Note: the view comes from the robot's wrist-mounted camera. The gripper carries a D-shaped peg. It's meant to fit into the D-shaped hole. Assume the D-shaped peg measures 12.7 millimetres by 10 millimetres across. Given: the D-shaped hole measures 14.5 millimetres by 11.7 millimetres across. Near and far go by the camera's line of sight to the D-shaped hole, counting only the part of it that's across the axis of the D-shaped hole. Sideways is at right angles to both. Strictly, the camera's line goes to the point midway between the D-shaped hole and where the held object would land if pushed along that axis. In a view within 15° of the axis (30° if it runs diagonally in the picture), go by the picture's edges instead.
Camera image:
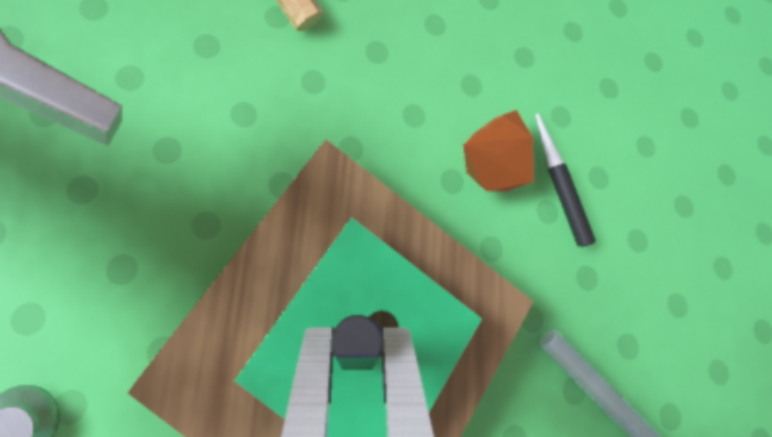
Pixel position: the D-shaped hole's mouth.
(382,330)
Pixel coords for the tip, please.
(357,359)
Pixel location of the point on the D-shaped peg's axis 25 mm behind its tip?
(357,354)
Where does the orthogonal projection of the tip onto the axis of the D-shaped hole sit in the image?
(386,331)
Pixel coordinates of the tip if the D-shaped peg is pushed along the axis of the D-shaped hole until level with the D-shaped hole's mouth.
(353,357)
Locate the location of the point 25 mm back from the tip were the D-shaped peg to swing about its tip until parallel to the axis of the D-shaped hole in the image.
(377,367)
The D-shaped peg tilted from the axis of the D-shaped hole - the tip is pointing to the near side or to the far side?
Far side
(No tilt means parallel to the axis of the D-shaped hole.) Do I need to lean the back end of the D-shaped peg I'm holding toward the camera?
No.
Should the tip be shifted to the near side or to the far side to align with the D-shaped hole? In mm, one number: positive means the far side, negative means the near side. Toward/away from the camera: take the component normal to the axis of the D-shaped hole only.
7.8
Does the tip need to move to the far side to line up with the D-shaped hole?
Yes
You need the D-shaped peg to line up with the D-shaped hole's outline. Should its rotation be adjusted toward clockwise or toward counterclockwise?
It should be adjusted toward clockwise.
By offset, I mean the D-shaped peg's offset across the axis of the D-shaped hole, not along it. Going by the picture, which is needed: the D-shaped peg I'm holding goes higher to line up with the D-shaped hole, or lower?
higher
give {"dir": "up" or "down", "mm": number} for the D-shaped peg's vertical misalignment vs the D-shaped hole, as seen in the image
{"dir": "down", "mm": 11.8}
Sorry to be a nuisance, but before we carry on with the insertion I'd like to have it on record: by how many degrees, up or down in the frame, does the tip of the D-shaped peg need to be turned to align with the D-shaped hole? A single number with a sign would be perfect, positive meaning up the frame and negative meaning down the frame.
+4.4°
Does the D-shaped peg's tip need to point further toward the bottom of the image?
No
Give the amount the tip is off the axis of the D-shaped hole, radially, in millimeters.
14.1
